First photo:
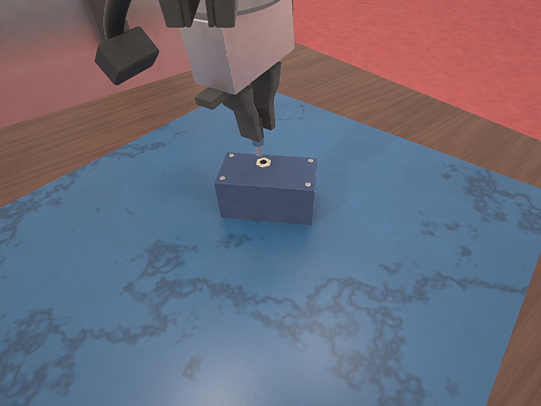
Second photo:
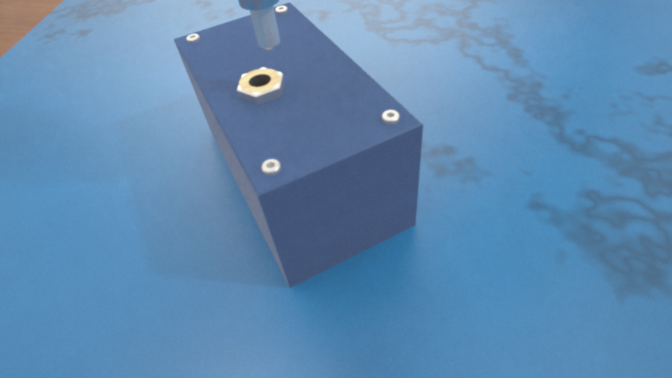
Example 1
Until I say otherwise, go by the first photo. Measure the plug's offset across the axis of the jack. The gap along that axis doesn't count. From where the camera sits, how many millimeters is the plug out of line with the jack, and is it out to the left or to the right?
3.2 mm, to the left

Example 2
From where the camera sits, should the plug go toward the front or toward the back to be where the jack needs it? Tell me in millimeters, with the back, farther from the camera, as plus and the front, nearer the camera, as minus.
+3.6 mm

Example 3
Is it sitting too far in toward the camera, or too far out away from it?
Too far in toward the camera

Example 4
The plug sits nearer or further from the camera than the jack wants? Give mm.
Nearer, 3.6 mm.
